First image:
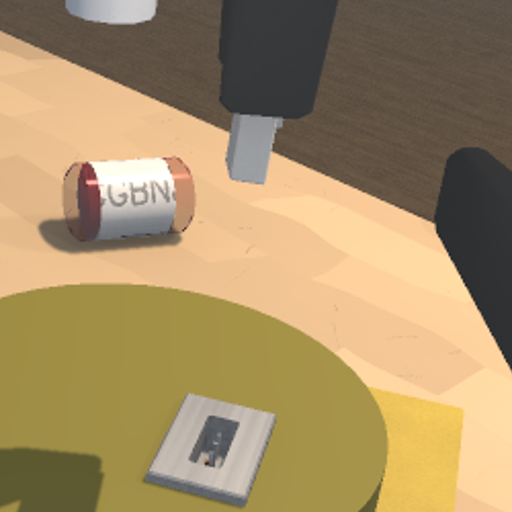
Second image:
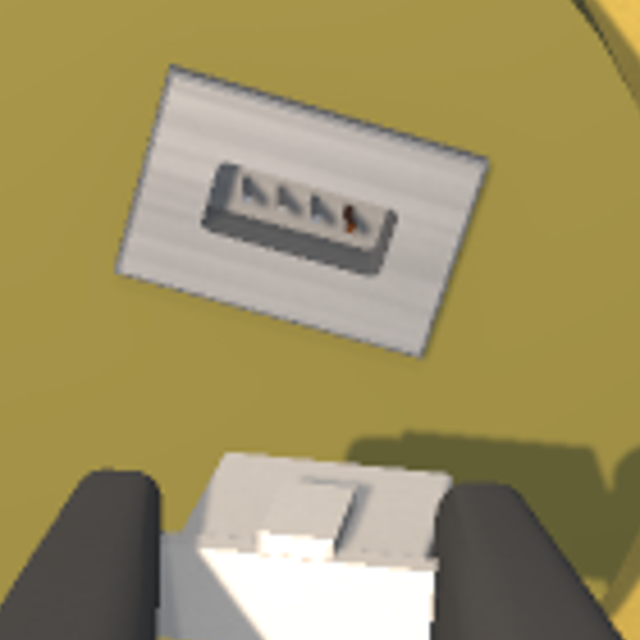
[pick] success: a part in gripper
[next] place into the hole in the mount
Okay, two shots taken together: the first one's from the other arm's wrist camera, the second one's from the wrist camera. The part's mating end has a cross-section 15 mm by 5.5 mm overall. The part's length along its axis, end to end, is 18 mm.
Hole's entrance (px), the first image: [214, 441]
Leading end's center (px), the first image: [244, 172]
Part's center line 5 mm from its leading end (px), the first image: [250, 141]
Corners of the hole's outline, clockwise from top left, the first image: [208, 414], [240, 422], [220, 469], [187, 460]
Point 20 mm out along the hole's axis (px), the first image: [228, 346]
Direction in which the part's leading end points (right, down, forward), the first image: [-0.14, 0.94, 0.30]
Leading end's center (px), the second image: [335, 501]
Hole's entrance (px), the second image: [299, 220]
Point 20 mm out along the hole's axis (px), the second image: [305, 304]
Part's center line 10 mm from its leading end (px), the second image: [311, 557]
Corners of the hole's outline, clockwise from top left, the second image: [219, 159], [400, 212], [377, 279], [199, 229]
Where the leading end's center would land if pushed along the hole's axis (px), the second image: [314, 238]
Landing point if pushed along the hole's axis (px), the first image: [206, 444]
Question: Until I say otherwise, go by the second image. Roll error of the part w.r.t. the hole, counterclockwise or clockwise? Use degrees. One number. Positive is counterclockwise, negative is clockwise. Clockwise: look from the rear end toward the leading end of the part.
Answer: 14
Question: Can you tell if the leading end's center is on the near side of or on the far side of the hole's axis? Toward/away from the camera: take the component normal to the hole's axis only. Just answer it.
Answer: Far side
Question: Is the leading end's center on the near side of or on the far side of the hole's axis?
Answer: Far side
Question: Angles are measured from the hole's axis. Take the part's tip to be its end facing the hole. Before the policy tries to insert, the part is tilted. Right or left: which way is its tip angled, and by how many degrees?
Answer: Right, 10 degrees
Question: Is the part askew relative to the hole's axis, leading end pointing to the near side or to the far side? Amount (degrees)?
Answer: Far side, 5°
